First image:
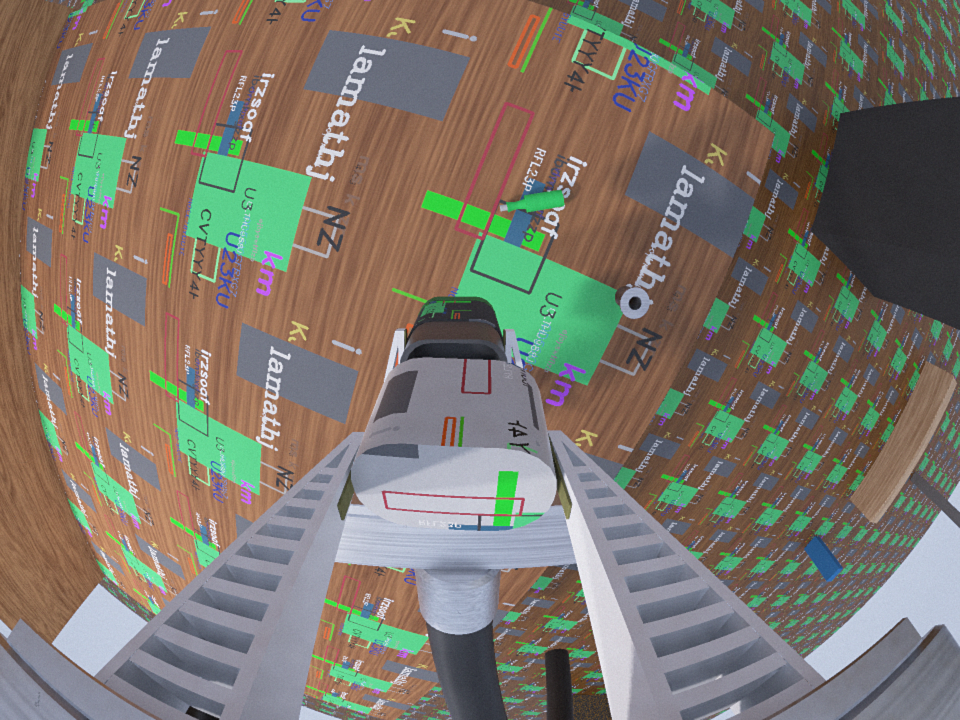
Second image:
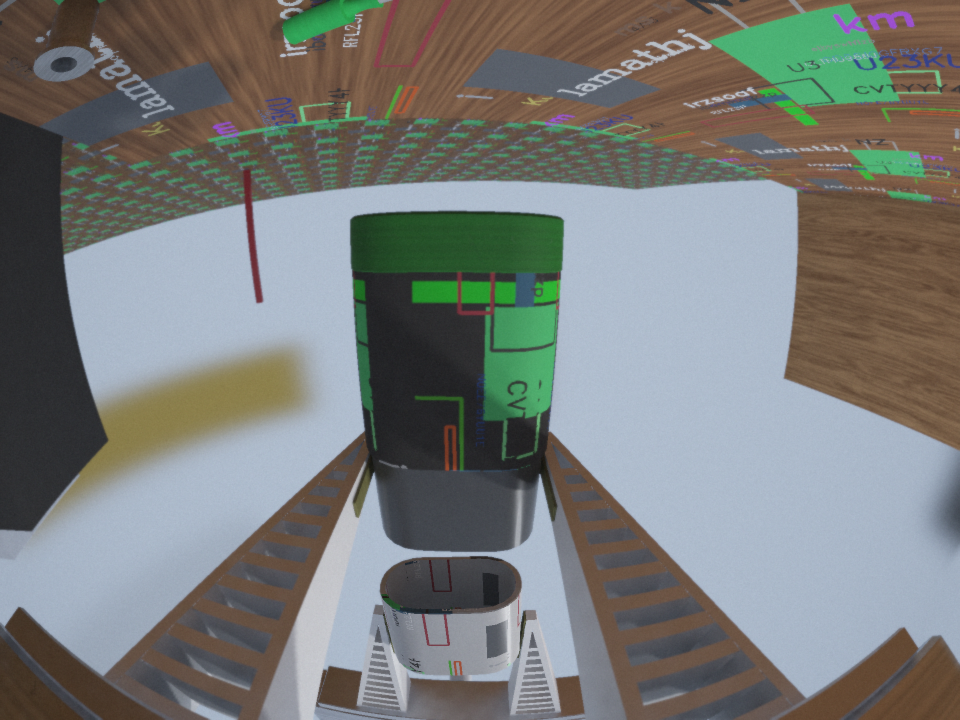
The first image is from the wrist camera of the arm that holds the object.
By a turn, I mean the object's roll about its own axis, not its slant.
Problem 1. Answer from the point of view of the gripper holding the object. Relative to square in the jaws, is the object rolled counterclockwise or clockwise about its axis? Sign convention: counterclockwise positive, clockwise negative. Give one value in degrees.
-2
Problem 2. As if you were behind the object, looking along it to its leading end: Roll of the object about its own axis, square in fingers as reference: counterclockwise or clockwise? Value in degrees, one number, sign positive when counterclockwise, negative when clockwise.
-2
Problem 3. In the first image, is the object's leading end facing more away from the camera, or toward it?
Away
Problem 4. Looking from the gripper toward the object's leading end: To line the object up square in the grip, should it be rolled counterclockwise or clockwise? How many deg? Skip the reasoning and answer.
Counterclockwise, 2 degrees
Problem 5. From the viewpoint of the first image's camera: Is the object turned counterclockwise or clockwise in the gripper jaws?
Clockwise
